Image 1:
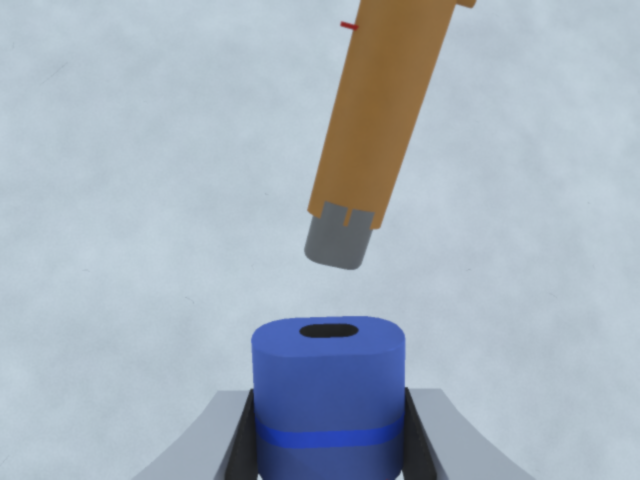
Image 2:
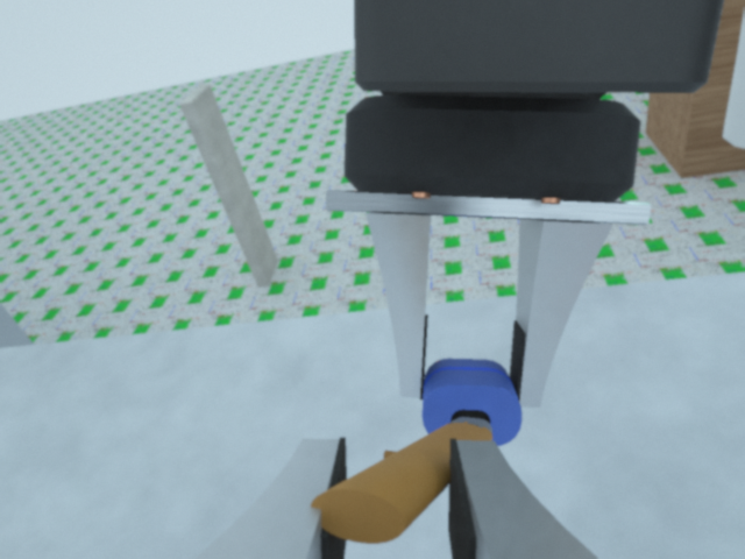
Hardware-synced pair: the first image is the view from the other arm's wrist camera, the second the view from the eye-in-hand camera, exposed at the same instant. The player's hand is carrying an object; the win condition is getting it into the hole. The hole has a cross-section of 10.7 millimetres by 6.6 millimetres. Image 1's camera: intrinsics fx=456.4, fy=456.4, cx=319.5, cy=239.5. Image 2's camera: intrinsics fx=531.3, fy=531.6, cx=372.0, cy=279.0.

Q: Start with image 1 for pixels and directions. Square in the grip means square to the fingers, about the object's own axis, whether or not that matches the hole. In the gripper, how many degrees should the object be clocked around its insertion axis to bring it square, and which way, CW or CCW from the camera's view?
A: 3° CCW
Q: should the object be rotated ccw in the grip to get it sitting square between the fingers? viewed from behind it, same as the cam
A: yes
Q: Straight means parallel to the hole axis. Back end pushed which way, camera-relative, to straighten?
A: Away from the camera.
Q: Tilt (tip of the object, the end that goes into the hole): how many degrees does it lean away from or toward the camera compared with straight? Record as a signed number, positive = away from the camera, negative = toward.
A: 15°
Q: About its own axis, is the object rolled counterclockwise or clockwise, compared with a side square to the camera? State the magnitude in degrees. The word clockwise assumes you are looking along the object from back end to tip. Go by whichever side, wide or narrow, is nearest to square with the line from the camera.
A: 10° counterclockwise
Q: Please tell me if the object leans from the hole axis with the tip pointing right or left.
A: left
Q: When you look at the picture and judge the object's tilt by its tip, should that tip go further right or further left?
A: The tip should go further right.
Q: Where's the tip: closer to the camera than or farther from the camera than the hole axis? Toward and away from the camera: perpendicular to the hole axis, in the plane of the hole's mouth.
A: closer
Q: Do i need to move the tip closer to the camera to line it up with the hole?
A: no
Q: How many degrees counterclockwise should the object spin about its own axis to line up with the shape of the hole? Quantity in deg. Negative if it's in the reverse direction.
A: 0
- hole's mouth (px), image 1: (328, 330)
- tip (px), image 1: (332, 258)
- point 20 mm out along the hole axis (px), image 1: (327, 219)
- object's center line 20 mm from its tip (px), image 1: (367, 141)
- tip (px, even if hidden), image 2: (472, 429)
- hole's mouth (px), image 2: (470, 421)
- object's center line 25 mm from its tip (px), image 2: (449, 446)
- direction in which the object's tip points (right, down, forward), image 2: [0.36, 0.13, 0.93]
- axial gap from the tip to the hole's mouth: 14.0 mm
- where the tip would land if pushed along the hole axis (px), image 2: (468, 407)
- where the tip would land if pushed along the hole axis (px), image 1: (333, 339)
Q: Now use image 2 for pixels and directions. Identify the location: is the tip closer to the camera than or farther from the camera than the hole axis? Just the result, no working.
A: closer
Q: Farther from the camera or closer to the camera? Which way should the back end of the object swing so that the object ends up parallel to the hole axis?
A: farther
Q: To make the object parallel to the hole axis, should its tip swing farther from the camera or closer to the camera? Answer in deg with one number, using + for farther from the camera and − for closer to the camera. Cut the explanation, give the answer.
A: -18
